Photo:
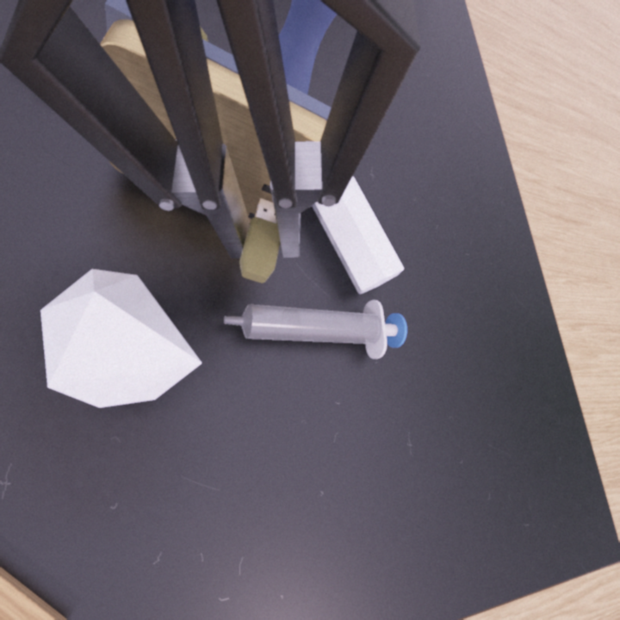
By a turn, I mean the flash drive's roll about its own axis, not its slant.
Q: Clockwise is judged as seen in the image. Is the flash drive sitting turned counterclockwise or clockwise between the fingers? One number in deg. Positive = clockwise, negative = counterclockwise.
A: 23.0
